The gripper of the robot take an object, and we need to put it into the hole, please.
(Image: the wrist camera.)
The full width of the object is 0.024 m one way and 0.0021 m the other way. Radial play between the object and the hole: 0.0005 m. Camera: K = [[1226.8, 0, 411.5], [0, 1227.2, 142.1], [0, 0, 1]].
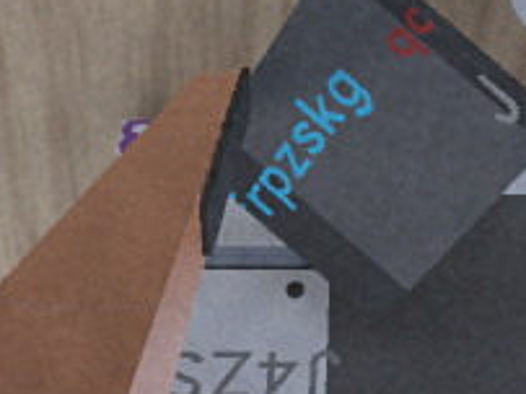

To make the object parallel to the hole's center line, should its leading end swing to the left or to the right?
Right

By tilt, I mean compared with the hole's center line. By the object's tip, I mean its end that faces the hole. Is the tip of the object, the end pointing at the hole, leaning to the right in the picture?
No

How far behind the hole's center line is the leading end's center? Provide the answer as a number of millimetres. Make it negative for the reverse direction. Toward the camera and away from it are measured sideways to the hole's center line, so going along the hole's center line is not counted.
-5.5

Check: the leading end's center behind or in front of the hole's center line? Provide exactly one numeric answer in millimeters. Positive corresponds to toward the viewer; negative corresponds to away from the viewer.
+5.5

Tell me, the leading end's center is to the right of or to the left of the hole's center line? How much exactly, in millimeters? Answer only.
Left, 0.6 mm

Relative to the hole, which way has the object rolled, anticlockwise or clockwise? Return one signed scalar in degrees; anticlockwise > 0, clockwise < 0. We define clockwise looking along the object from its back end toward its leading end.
-31

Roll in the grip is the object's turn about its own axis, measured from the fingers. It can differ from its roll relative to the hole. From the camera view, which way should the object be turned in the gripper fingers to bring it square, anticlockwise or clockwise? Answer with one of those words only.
anticlockwise

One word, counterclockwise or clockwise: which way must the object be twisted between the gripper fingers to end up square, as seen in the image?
counterclockwise
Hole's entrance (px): [297, 257]
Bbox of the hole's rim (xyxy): [180, 245, 412, 270]
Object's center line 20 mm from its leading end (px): [384, 119]
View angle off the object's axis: 42°
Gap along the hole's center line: 10.7 mm
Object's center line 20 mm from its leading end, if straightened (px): [273, 101]
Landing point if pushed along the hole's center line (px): [296, 299]
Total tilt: 29°
